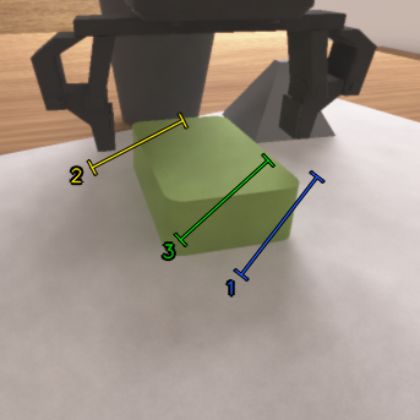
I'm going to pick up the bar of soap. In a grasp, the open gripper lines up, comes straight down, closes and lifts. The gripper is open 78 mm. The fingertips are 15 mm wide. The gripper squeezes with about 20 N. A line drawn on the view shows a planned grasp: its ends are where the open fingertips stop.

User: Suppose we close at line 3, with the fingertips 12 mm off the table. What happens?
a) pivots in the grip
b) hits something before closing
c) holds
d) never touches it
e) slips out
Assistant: c
